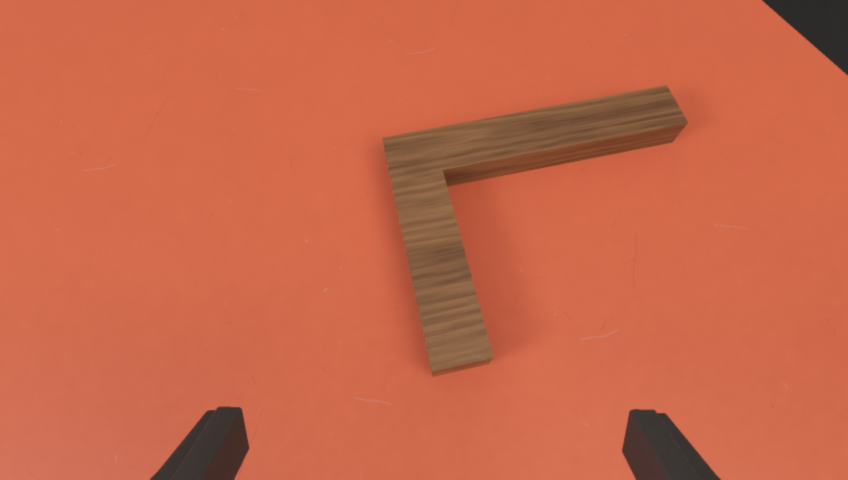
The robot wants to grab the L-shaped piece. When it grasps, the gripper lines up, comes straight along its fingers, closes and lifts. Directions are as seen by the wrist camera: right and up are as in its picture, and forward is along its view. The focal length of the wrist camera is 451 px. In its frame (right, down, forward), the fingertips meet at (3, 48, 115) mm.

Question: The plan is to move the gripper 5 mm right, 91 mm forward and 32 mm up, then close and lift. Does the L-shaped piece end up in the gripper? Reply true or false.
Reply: false

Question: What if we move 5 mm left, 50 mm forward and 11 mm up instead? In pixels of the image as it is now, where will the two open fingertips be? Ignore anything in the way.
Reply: (286, 340) and (548, 341)

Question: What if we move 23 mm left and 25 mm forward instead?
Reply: (204, 394) and (514, 396)

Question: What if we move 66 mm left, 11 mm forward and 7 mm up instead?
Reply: (27, 385) and (368, 387)

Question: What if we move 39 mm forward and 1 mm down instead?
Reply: (291, 383) and (573, 384)

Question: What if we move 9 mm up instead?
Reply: (246, 393) and (624, 395)

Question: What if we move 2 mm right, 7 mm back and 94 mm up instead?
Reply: (244, 51) and (648, 46)

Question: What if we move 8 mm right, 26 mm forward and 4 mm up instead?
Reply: (303, 381) and (611, 383)
